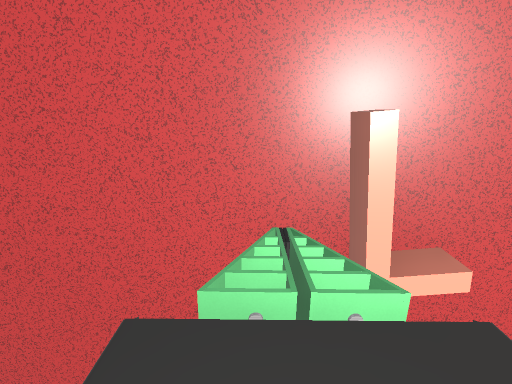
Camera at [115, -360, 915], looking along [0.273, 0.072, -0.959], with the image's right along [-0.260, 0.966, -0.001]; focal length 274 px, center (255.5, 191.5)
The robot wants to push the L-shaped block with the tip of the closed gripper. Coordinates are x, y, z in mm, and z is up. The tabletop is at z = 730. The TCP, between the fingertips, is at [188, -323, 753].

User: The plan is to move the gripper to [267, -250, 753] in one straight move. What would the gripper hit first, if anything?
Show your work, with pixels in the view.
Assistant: Path of the gripper's tip: [282, 239] to [345, 356]
Height above the table: 23 mm to 23 mm
Nothing is in the way.
Answer: Nothing

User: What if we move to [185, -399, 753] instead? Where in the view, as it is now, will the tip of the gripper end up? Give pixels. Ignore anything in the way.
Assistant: [167, 207]

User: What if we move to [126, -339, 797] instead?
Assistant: [297, 149]
